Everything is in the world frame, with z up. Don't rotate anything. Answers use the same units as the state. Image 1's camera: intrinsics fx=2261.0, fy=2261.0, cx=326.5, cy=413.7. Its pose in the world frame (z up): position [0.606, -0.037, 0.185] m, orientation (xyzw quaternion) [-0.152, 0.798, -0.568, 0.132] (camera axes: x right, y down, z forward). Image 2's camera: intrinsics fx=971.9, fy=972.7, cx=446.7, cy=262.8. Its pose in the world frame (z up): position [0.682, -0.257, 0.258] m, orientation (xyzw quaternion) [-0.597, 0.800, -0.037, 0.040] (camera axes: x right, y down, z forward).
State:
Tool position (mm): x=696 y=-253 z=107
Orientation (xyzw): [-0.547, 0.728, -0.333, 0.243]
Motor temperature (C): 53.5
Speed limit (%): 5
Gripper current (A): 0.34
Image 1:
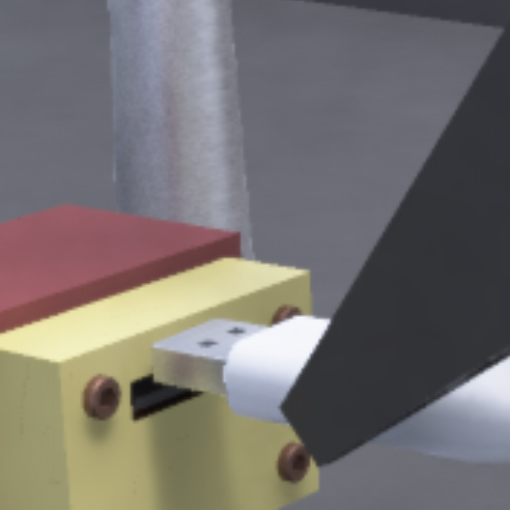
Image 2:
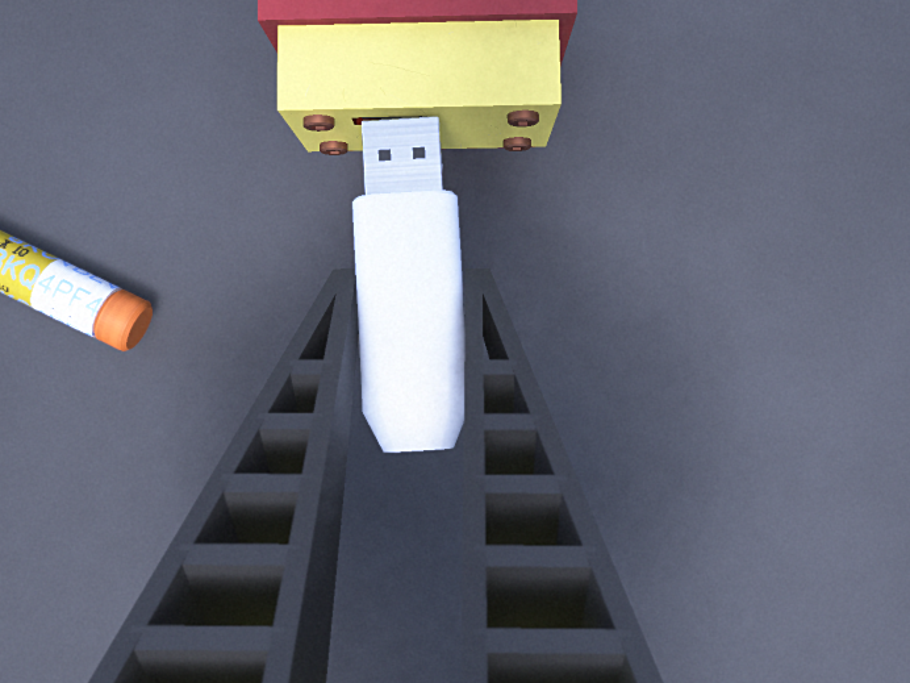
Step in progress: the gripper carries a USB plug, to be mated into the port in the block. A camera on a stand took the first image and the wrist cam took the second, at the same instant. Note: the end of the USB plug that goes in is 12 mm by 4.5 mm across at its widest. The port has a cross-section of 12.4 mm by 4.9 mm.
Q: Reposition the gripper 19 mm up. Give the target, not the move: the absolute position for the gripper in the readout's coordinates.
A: x=696 y=-253 z=126

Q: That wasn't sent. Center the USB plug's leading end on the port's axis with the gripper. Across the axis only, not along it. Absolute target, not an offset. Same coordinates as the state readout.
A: x=697 y=-251 z=103
